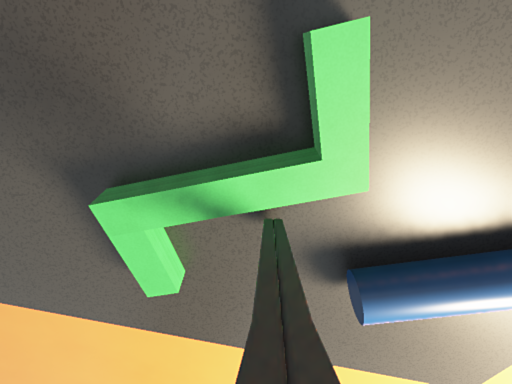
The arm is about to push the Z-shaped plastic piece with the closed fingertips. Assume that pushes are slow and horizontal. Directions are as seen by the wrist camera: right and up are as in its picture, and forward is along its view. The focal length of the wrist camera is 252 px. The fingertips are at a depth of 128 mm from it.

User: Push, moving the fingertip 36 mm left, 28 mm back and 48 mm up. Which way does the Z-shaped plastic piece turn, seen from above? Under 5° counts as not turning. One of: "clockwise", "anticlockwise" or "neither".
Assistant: anticlockwise

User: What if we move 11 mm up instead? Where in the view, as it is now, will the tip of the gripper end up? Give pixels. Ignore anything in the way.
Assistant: (272, 204)
